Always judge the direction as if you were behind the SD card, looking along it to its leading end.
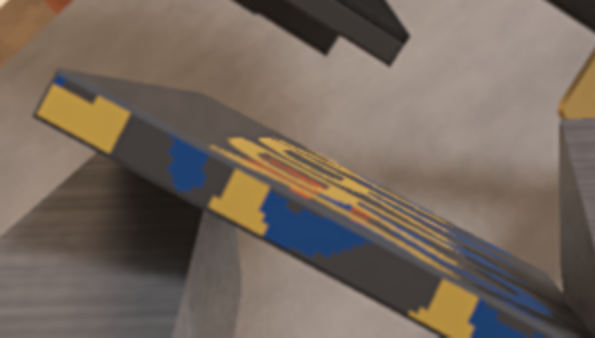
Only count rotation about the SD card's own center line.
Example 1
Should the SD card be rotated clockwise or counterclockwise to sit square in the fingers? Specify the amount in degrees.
Counterclockwise, 29 degrees
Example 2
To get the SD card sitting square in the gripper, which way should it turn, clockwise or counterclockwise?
Counterclockwise
